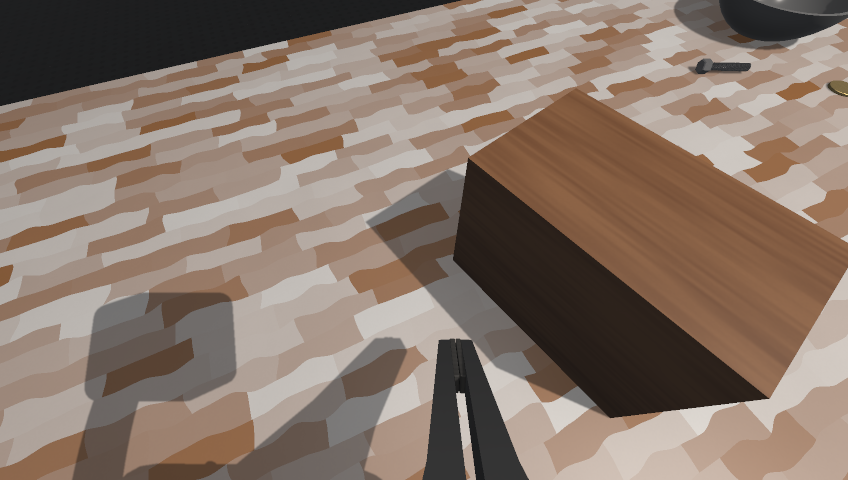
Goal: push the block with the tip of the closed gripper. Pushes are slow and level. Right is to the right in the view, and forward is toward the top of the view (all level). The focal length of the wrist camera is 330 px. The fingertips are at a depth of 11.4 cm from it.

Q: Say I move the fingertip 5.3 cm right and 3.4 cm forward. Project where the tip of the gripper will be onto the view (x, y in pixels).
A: (583, 259)

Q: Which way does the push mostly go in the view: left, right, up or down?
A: right

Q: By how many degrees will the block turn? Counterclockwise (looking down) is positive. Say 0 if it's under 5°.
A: 0
